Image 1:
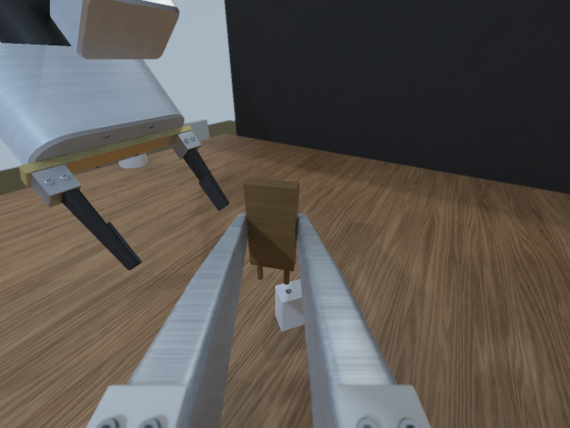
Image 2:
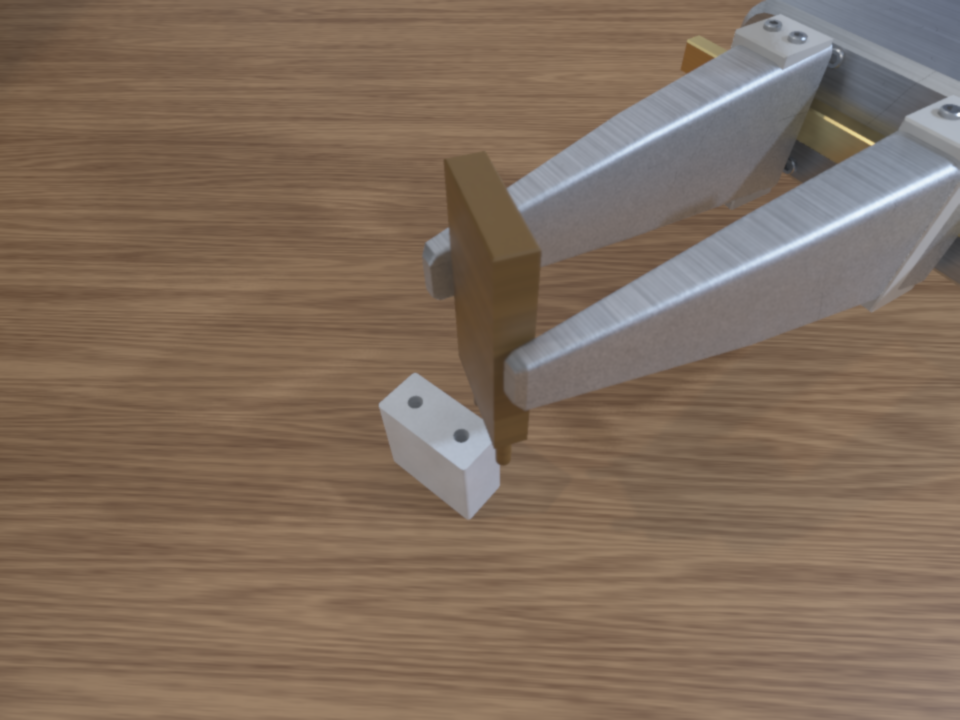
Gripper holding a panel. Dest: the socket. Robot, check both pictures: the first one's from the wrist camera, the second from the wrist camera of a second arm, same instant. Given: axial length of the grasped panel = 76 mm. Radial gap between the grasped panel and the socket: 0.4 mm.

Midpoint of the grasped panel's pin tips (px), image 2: [491, 430]
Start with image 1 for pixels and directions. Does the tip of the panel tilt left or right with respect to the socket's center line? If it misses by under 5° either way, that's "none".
none
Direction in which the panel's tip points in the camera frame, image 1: [0.00, 0.85, 0.52]
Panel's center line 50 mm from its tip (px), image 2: [490, 301]
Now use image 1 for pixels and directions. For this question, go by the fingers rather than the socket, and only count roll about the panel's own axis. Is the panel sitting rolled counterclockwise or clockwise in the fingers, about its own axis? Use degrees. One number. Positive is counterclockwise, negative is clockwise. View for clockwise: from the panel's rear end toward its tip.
-13
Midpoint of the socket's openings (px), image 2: [437, 418]
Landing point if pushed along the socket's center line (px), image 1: [273, 295]
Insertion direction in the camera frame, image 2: [0.02, 0.62, 0.79]
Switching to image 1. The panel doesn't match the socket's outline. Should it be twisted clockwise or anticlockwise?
anticlockwise
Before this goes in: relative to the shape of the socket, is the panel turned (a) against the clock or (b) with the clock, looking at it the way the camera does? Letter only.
b
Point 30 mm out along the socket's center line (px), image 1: [302, 258]
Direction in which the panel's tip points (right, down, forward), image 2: [0.02, 0.62, 0.79]
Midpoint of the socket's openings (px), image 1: [300, 288]
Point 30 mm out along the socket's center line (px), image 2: [429, 357]
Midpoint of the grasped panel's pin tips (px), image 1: [273, 280]
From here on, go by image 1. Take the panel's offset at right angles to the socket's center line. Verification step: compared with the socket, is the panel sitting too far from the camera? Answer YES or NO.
NO
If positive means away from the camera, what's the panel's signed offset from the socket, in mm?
-8.1 mm
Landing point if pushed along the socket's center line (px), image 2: [492, 458]
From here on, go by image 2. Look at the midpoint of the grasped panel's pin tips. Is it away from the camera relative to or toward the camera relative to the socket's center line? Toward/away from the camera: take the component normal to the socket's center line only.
Toward
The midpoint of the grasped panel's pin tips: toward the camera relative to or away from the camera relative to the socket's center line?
Toward
